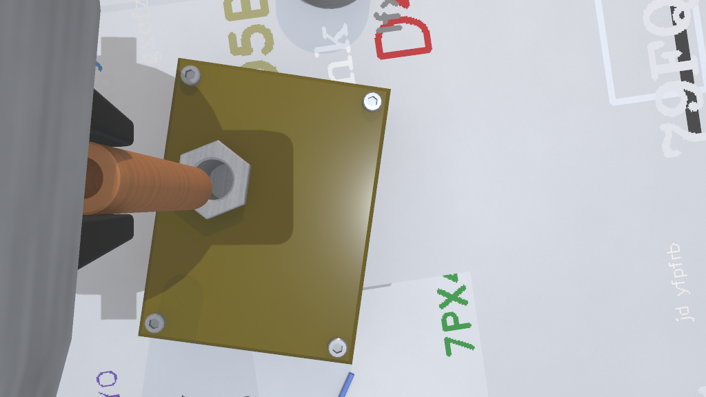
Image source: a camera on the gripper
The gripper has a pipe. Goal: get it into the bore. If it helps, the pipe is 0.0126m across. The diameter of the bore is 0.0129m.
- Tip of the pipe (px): (190, 188)
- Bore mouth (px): (211, 179)
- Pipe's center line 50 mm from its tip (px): (117, 181)
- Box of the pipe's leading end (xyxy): [168, 166, 212, 209]
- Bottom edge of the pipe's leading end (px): (190, 209)
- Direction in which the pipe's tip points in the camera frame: [-0.02, 0.01, 1.00]

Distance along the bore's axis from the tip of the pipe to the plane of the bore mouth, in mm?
Unclear when looking along the axis: roughly 0 to 16 mm. A side view would settle it.
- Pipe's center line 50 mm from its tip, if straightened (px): (118, 181)

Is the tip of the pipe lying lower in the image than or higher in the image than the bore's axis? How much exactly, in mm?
Lower, 3.0 mm

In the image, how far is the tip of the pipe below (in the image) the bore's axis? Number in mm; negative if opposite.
3.0
